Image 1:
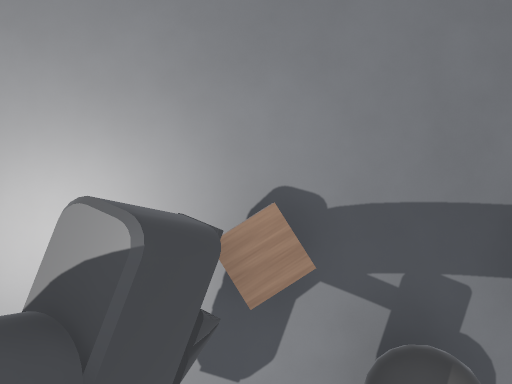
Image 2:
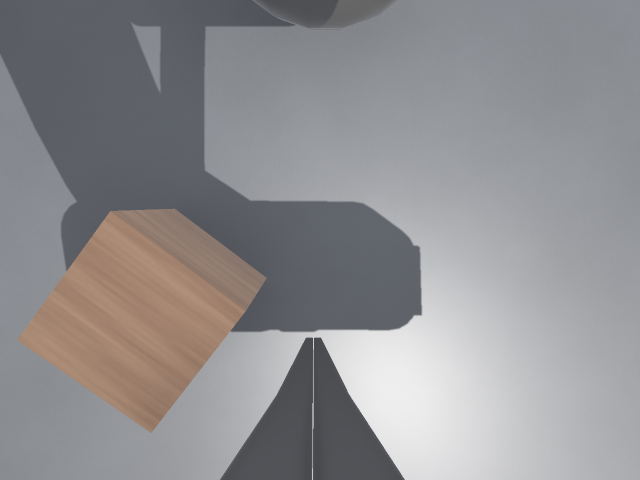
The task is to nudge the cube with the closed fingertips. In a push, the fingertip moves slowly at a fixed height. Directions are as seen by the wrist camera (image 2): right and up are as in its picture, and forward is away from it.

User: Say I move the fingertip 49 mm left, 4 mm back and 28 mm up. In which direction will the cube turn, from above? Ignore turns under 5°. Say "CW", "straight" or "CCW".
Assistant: CCW

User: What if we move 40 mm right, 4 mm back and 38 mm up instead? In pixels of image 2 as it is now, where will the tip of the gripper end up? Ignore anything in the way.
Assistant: [439, 237]

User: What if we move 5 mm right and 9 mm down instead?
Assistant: [329, 381]
